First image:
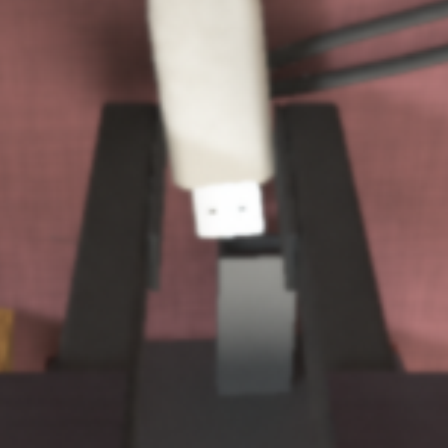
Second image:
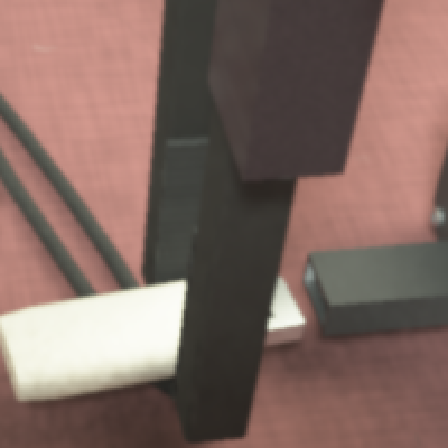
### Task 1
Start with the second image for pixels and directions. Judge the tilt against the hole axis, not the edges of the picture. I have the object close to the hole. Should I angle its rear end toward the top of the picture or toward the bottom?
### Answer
Top
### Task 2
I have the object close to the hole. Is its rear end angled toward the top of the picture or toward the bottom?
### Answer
Bottom
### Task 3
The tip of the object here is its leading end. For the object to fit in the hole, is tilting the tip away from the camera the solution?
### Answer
No
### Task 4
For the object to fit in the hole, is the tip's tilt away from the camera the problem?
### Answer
Yes
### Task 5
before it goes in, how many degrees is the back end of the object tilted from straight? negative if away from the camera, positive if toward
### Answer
+4°
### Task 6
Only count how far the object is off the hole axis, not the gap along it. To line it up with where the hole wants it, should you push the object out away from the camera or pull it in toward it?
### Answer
Push out
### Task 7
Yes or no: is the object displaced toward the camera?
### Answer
Yes
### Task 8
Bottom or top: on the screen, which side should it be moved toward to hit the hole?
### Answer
top
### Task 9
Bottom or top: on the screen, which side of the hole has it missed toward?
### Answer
bottom
